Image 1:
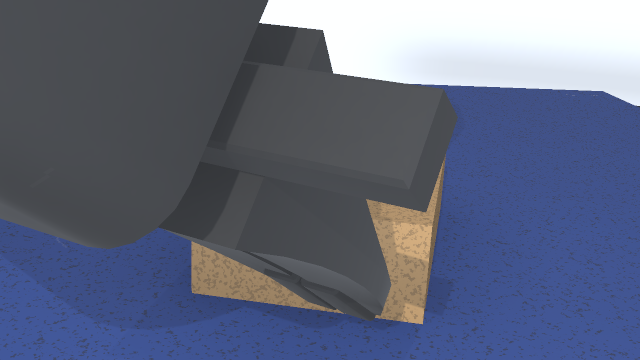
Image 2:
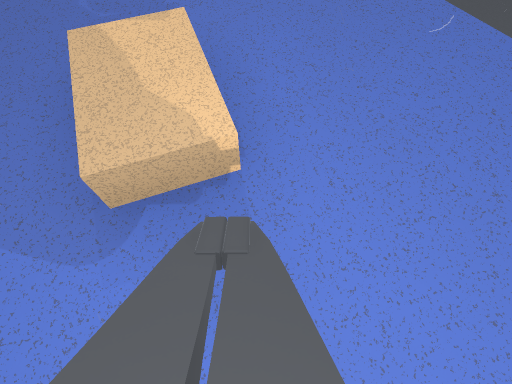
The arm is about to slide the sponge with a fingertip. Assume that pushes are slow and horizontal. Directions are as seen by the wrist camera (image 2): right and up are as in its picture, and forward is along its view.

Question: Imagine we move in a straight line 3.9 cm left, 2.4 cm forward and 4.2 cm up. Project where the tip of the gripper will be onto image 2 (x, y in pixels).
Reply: (143, 121)

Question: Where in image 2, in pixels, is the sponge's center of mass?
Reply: (150, 97)

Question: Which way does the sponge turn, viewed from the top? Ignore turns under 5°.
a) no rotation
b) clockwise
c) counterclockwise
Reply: b
